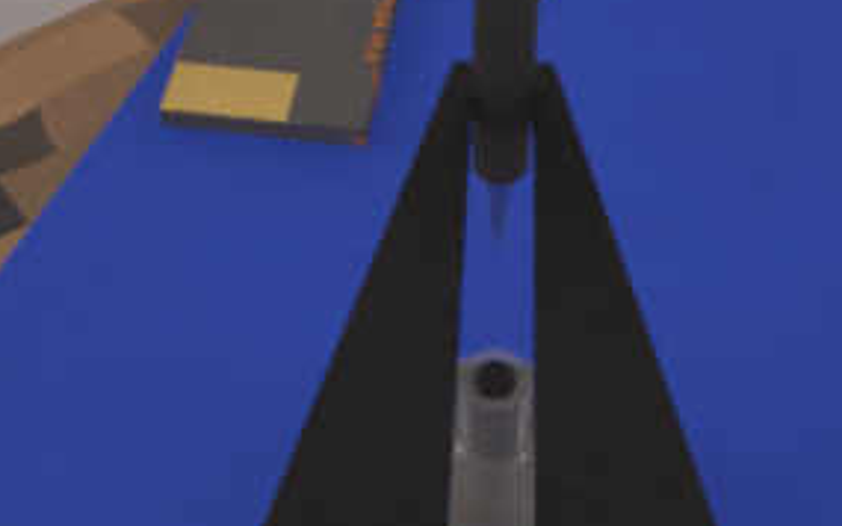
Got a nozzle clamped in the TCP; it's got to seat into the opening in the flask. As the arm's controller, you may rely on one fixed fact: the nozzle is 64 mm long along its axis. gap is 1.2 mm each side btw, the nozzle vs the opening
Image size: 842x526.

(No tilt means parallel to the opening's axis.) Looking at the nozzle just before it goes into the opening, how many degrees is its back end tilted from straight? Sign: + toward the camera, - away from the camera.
-3°
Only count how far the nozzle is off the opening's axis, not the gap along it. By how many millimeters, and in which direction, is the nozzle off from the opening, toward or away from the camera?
13.1 mm away from the camera
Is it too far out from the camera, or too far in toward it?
Too far out from the camera, 13.1 mm.
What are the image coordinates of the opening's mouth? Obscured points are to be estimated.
[495, 379]
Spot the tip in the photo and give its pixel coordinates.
[497, 244]
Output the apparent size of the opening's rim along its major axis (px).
45 px
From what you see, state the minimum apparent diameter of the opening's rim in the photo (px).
41 px
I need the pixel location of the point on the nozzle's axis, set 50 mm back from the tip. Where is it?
[505, 35]
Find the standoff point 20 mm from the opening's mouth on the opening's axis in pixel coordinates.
[496, 325]
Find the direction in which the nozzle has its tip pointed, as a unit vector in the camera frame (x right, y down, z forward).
[0.01, 0.67, 0.74]
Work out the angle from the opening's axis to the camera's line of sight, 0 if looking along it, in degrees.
25°
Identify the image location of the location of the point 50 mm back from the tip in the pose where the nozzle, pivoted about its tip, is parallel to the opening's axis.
[502, 50]
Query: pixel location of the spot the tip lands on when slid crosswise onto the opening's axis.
[496, 314]
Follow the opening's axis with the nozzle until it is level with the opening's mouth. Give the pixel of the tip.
[495, 312]
